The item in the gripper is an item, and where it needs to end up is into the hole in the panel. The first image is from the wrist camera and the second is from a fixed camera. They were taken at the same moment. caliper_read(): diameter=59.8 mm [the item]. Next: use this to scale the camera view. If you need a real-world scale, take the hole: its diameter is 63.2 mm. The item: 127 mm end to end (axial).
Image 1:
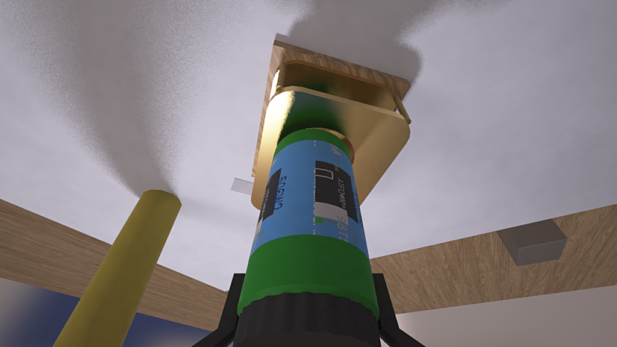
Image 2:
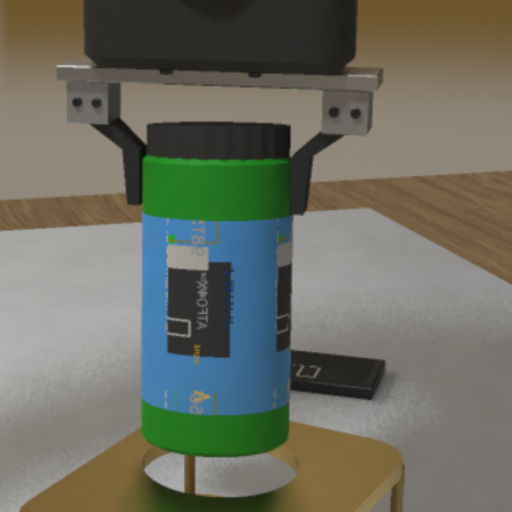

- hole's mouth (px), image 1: (316, 159)
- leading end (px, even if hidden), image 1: (311, 161)
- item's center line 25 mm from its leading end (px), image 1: (311, 182)
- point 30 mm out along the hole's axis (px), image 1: (316, 186)
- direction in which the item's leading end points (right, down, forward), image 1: [0.03, -0.63, 0.77]
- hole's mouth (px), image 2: (220, 462)
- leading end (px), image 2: (214, 437)
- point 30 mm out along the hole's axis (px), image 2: (221, 392)
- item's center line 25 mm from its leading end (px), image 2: (215, 377)
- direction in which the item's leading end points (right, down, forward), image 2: [0.00, 0.99, 0.11]
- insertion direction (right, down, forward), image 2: [0.00, 0.97, 0.23]
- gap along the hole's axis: 8.1 mm
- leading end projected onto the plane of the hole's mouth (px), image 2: (214, 456)
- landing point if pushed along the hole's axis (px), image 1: (311, 154)
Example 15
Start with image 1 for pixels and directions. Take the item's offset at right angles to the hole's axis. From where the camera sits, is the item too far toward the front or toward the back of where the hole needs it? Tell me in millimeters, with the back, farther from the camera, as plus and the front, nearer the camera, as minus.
-5.7 mm
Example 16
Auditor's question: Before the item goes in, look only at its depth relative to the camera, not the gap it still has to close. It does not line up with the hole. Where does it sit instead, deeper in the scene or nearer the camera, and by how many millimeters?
Nearer the camera, 5.7 mm
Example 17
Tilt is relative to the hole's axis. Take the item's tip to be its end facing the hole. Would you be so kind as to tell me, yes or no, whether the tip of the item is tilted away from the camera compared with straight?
Yes
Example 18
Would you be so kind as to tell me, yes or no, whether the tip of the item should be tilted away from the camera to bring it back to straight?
No
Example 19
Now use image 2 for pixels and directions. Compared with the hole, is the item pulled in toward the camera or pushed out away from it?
Pushed out
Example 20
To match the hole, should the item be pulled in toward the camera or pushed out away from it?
Pulled in
